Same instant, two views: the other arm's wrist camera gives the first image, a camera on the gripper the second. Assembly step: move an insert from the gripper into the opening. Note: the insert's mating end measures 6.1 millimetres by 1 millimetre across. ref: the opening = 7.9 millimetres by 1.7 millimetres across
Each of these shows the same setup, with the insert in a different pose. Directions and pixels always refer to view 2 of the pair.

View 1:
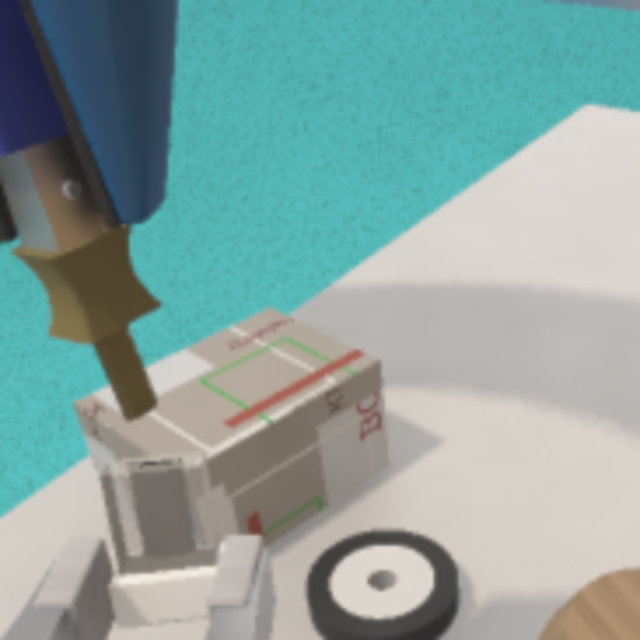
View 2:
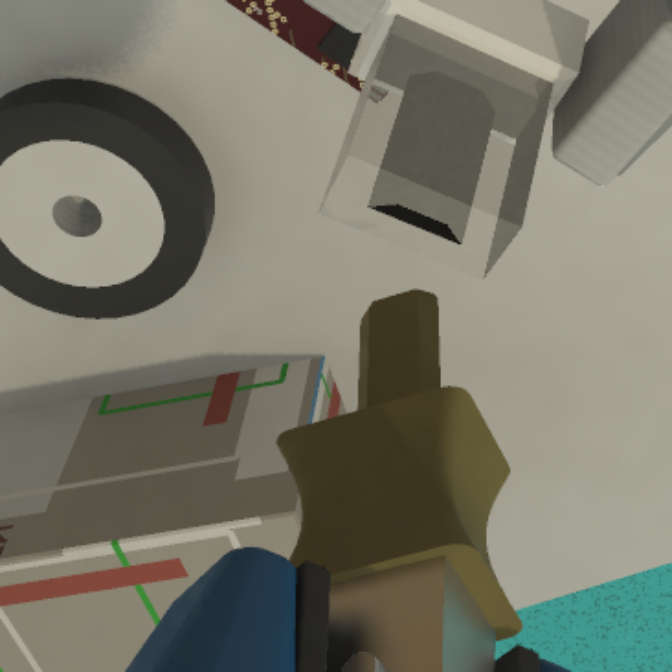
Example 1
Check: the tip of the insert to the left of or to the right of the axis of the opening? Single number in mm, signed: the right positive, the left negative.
0.0

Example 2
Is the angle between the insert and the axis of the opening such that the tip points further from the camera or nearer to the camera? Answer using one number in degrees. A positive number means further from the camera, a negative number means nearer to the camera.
12

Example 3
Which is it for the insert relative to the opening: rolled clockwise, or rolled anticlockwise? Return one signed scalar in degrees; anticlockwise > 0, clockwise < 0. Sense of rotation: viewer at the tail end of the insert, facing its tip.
43

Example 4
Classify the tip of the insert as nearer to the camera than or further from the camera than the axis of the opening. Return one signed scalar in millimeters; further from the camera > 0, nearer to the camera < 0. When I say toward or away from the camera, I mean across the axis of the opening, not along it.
0.1
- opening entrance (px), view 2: [418, 220]
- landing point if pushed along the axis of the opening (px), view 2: [418, 221]
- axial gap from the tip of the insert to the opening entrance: 7.6 mm

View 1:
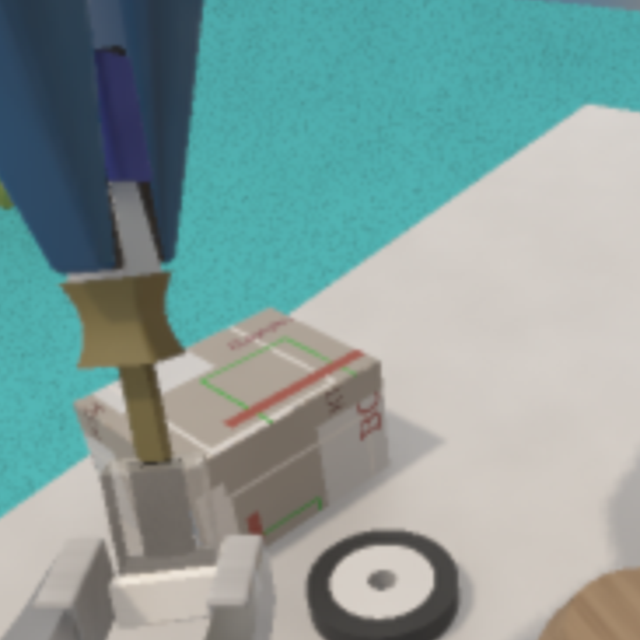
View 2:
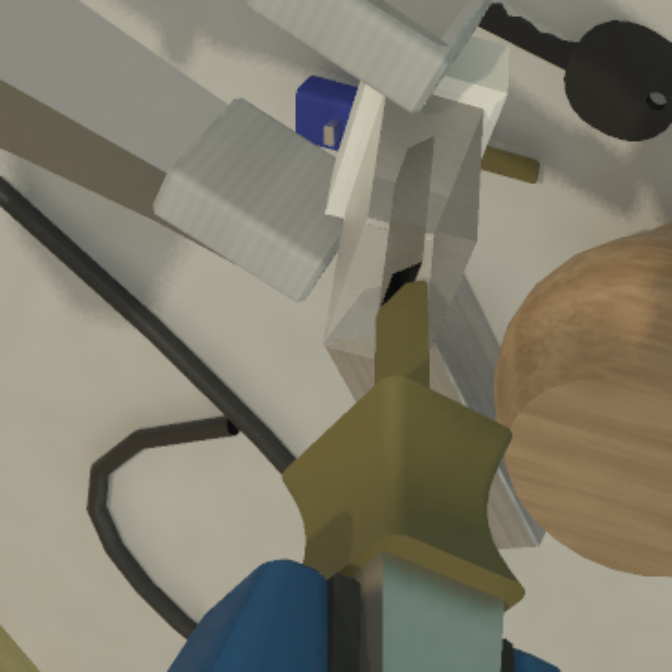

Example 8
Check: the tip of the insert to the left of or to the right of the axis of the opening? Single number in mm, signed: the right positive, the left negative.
0.0

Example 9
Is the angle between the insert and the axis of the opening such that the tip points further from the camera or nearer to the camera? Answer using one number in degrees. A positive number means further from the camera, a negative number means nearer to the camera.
1

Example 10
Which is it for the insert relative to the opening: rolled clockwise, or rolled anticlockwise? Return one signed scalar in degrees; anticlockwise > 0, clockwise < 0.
-21

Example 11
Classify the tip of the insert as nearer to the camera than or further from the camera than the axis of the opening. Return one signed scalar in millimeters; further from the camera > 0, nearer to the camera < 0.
0.0
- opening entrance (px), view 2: [396, 296]
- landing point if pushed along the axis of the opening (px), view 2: [397, 296]
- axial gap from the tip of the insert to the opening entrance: 0.3 mm

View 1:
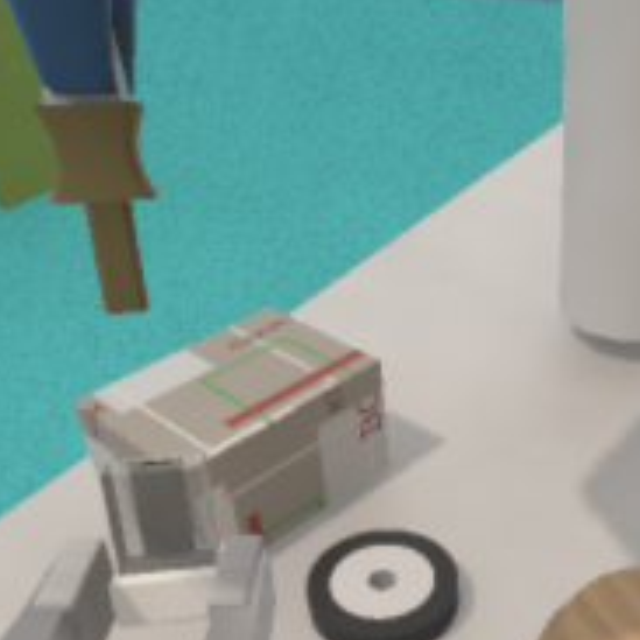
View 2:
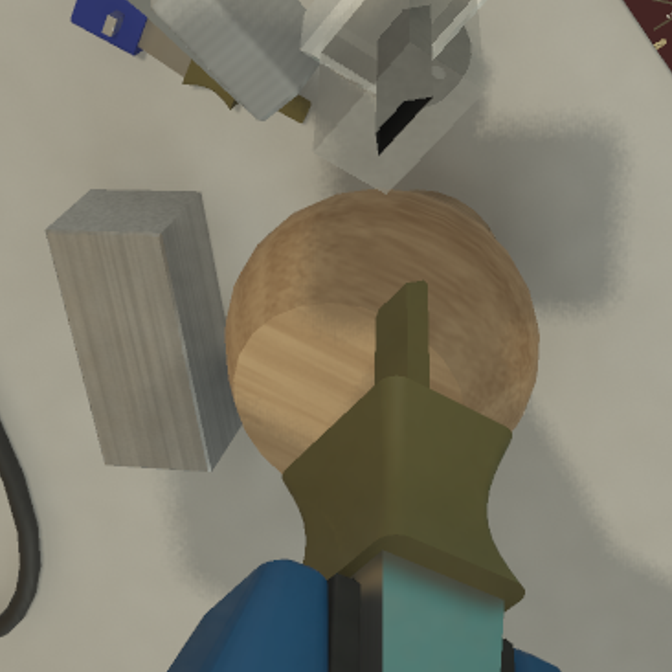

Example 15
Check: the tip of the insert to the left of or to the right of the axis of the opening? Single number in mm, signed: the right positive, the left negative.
0.0

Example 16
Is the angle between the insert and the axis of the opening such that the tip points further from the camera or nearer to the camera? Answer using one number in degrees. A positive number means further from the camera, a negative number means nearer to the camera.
0

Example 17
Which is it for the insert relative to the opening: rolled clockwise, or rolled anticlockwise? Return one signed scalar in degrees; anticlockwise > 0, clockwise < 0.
0

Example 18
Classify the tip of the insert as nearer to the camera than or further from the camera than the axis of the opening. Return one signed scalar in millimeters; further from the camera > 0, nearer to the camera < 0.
0.0
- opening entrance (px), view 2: [397, 122]
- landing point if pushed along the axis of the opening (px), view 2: [397, 122]
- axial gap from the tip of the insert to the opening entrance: 21.9 mm

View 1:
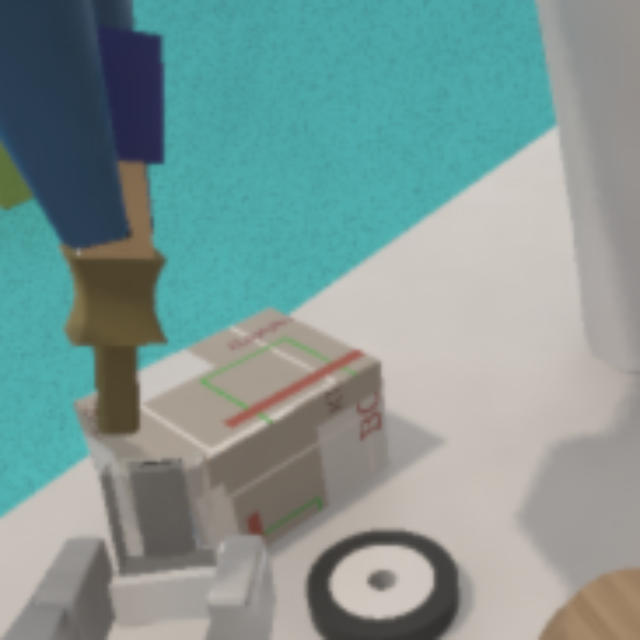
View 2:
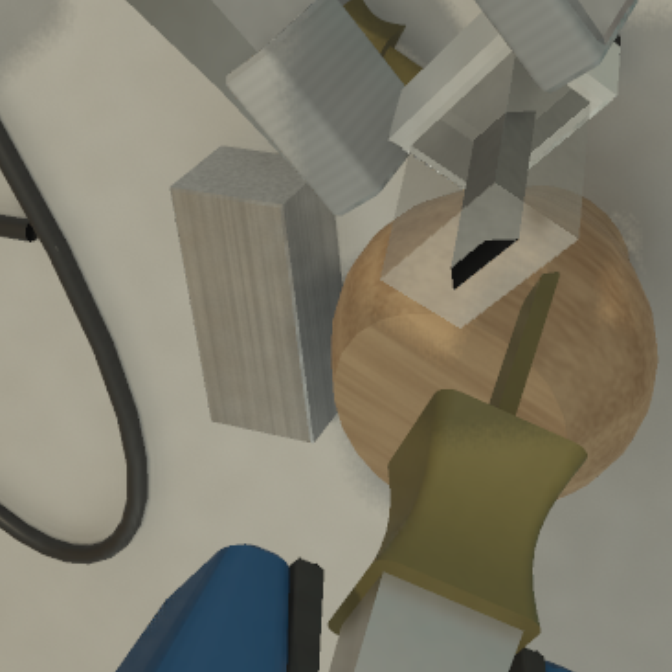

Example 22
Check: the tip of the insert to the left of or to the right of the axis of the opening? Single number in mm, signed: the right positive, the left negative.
4.8

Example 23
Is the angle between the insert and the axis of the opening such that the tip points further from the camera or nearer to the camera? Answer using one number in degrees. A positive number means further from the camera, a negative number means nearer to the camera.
-5

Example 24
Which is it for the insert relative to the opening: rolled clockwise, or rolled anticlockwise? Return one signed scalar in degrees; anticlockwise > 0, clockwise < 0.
18

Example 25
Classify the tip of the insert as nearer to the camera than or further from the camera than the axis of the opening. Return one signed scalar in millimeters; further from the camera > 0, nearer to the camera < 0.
-2.2
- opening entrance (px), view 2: [476, 259]
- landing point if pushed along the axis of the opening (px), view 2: [544, 247]
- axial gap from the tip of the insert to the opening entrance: 4.1 mm

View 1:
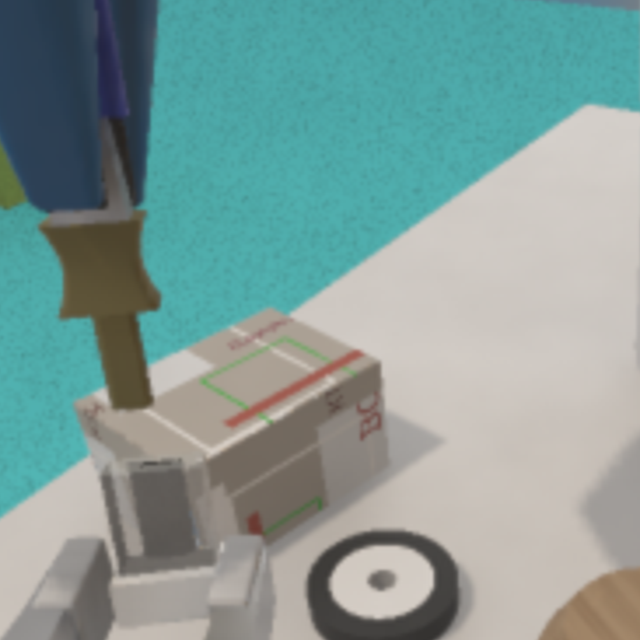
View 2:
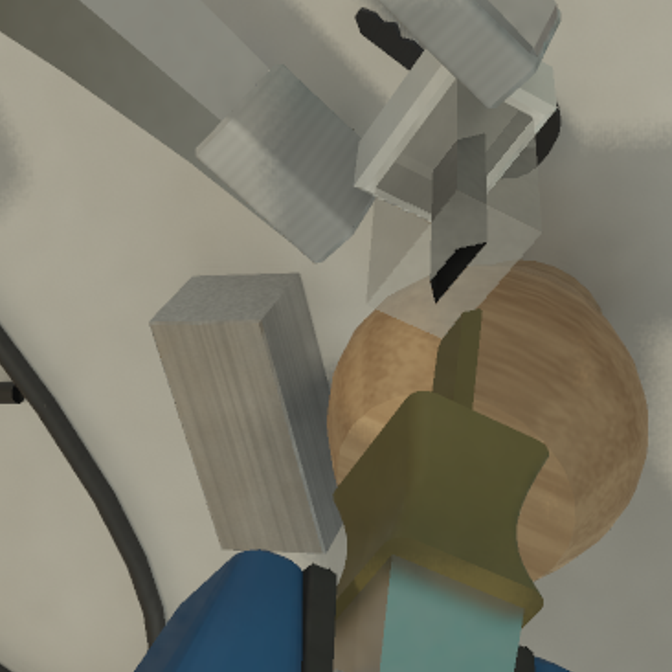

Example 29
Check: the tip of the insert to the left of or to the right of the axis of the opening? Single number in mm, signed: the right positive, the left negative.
0.4

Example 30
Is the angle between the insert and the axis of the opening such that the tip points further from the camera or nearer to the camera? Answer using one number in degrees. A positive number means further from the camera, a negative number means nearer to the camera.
3

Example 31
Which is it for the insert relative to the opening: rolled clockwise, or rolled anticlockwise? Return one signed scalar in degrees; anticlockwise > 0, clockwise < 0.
3

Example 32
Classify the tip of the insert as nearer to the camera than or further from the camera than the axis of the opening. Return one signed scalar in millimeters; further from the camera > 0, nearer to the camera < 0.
-1.5
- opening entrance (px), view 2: [452, 269]
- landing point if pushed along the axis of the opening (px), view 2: [457, 255]
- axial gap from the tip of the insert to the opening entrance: 8.4 mm
